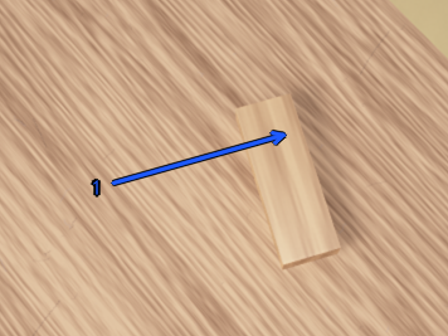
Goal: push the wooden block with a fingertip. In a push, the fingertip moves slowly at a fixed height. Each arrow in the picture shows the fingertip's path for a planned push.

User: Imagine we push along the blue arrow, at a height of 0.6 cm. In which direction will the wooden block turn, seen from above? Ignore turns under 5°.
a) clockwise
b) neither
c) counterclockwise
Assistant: a
